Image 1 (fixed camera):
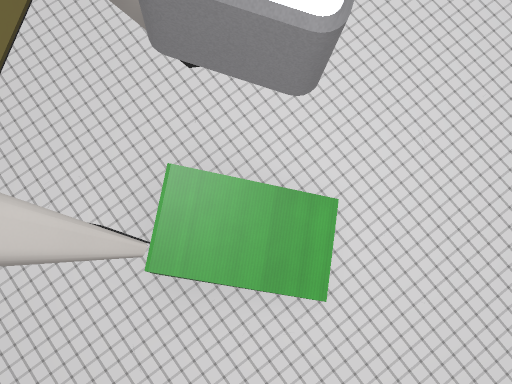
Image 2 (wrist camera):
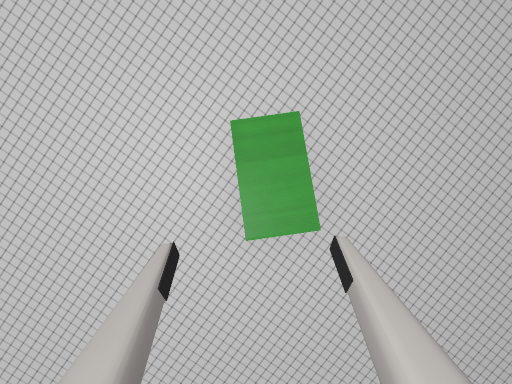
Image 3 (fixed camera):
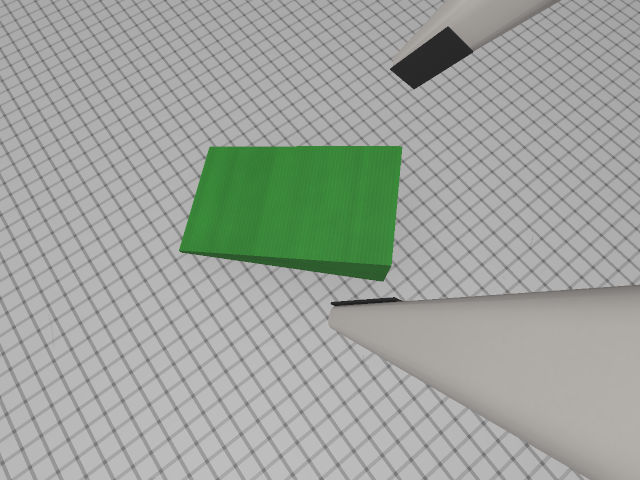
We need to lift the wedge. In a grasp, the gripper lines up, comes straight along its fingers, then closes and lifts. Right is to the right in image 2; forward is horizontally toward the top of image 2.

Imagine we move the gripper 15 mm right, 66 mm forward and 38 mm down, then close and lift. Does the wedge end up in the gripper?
No

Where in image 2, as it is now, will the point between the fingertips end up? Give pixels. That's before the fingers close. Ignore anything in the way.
[275, 131]

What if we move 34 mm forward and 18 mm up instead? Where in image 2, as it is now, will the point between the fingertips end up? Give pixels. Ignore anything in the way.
[255, 180]

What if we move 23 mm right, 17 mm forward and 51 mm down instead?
[284, 201]

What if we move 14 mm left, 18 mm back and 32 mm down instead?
[233, 255]

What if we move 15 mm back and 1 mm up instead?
[254, 274]

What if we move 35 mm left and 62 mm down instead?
[210, 220]

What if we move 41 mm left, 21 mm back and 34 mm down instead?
[194, 259]

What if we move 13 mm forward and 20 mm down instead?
[254, 213]
